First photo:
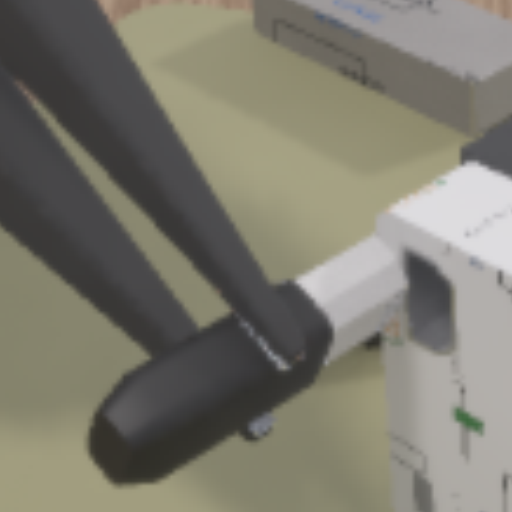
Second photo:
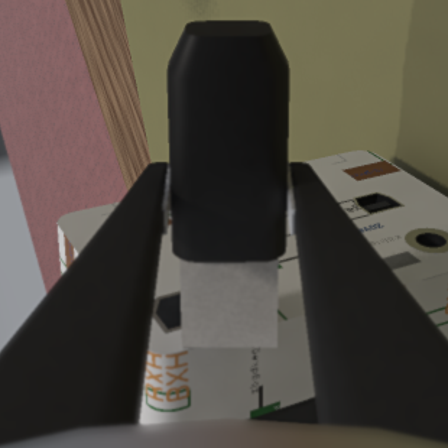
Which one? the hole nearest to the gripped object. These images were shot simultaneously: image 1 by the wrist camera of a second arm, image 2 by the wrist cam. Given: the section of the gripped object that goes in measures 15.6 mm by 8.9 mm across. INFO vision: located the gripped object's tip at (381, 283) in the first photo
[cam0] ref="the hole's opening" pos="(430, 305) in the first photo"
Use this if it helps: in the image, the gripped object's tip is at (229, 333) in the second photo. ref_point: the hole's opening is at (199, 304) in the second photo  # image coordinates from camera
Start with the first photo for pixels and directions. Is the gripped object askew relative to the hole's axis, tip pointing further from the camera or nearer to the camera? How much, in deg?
0°

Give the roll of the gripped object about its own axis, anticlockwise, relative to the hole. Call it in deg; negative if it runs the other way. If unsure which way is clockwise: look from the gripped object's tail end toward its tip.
-27

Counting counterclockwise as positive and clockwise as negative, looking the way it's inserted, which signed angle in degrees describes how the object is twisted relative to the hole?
-27°

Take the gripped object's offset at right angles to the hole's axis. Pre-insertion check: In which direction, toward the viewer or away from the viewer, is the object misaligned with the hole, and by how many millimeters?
Away from the viewer, 8 mm

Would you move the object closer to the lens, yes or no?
Yes
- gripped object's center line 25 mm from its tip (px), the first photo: (259, 357)
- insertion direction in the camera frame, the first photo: [0.73, -0.43, 0.53]
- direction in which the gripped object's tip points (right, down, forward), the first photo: [0.73, -0.43, 0.53]
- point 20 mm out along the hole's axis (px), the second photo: (197, 203)
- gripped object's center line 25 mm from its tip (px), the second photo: (228, 199)
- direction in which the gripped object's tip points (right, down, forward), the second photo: [0.00, 0.93, 0.35]
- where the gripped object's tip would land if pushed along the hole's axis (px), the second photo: (229, 333)
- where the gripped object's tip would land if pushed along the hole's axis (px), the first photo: (382, 282)
